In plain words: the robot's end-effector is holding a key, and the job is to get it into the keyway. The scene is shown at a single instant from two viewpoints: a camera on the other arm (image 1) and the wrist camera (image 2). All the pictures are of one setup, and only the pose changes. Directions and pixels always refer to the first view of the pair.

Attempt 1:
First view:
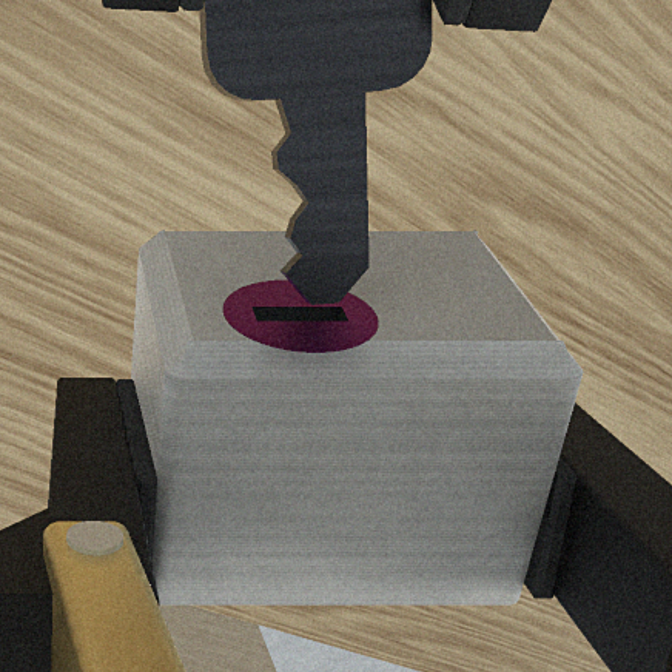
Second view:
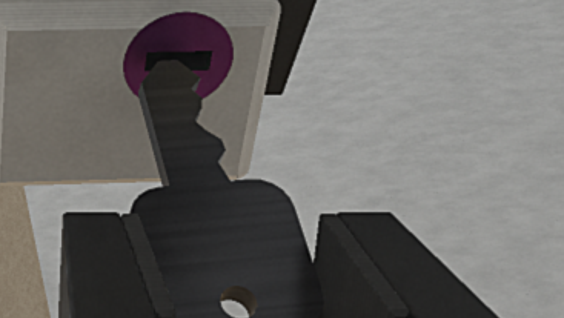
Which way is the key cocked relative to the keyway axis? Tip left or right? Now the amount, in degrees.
10° right

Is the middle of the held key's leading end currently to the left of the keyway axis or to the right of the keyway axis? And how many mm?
1.8 mm right

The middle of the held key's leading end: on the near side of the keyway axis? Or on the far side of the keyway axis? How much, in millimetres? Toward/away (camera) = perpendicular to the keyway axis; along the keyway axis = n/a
0.5 mm to the far side
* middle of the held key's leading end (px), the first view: (322, 302)

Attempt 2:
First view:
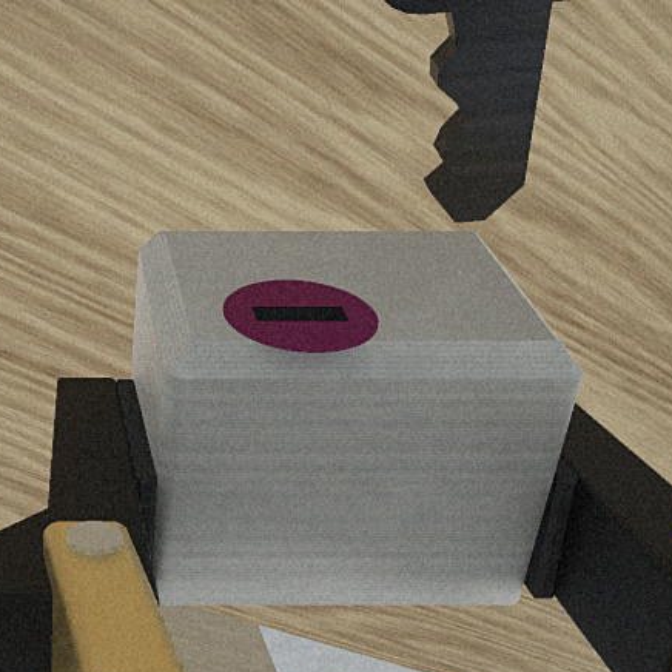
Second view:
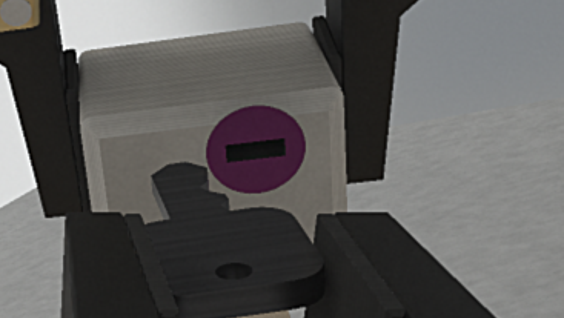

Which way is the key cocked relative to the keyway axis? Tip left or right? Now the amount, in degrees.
4° right

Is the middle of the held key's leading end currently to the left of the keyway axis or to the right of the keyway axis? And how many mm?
12.3 mm right

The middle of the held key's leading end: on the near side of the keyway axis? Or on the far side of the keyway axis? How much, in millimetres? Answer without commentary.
0.3 mm to the near side
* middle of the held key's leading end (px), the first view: (465, 214)

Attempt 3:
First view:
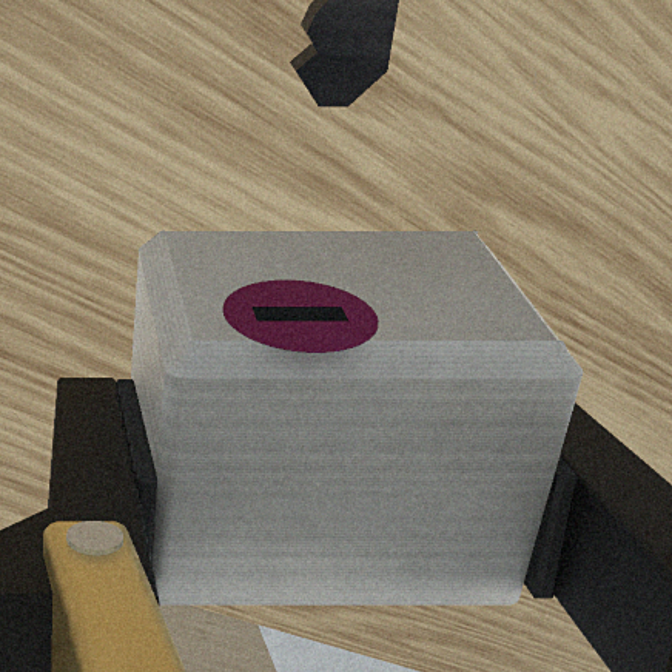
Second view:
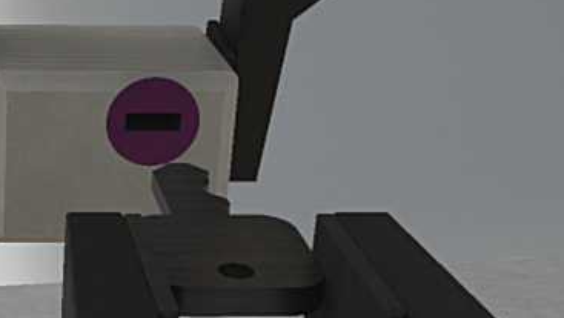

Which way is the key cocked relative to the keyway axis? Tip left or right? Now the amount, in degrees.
0°

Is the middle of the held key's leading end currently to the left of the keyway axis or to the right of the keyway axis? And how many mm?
0.0 mm

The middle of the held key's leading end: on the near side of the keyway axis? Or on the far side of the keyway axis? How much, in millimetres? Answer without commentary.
0.0 mm
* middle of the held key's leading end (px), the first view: (329, 102)

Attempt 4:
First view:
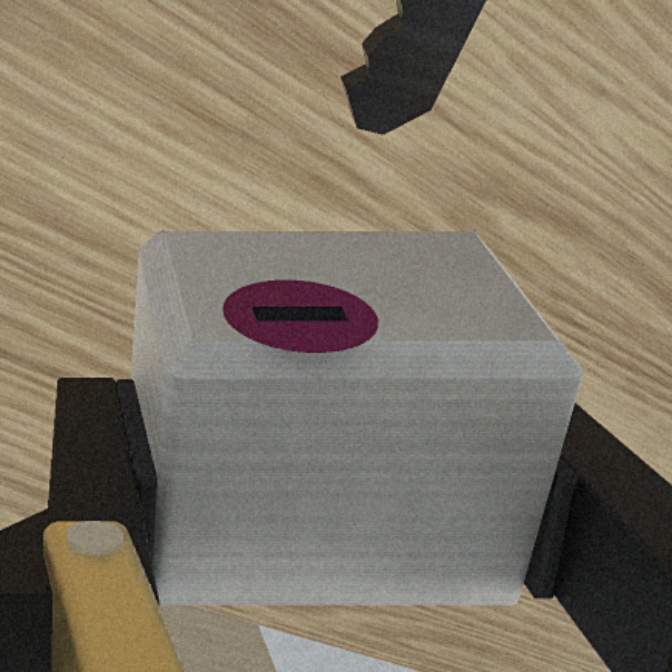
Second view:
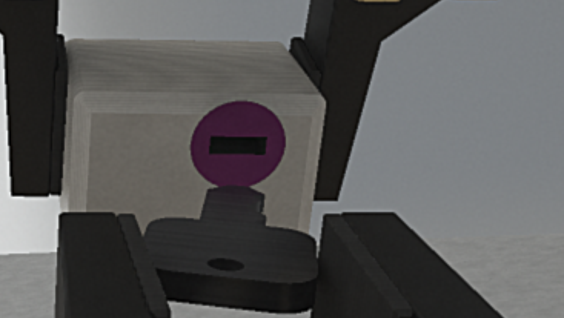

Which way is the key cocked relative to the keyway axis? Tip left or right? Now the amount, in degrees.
15° left

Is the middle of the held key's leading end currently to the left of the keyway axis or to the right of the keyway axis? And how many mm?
3.2 mm right
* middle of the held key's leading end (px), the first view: (367, 124)

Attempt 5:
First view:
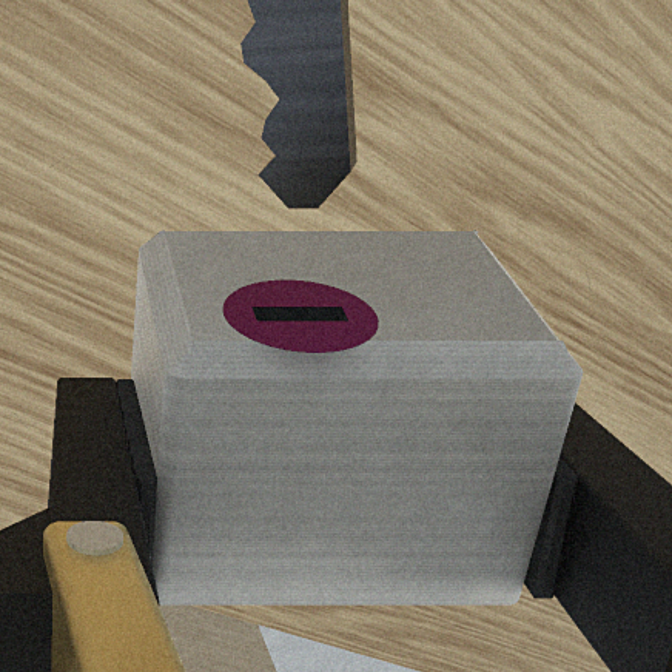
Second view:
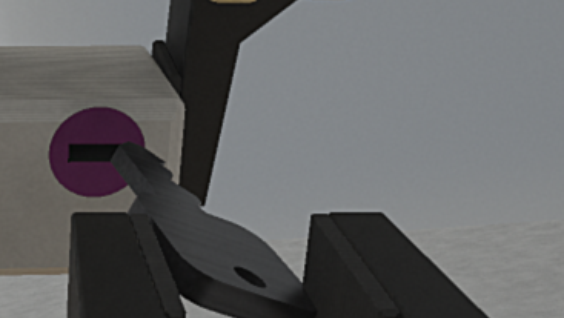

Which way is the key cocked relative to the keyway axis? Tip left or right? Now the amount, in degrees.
11° right

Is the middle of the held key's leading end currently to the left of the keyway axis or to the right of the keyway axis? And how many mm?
0.7 mm left

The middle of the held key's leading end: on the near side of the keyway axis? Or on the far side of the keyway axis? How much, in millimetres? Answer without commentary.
5.7 mm to the near side
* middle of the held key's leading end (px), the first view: (306, 203)

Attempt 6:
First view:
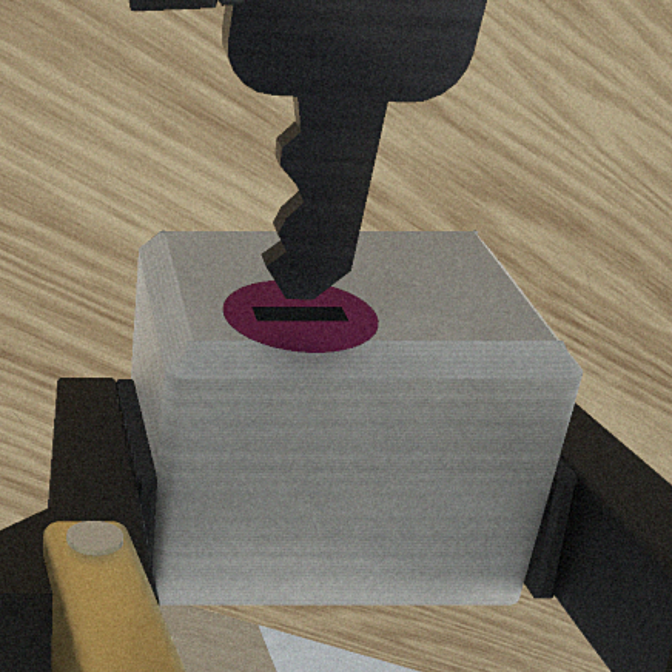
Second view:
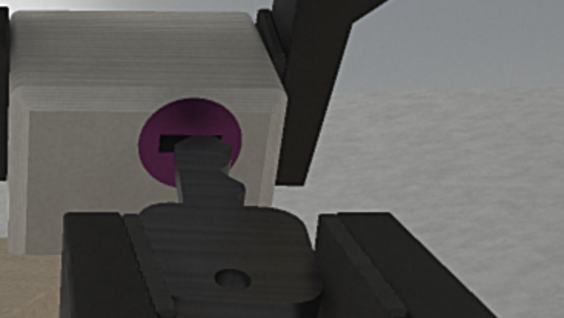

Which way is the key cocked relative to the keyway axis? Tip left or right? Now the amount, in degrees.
3° left

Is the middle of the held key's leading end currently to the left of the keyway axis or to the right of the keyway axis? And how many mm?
0.5 mm left

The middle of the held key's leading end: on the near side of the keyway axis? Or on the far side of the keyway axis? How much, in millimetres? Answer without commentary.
2.1 mm to the near side
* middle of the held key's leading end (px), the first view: (296, 292)
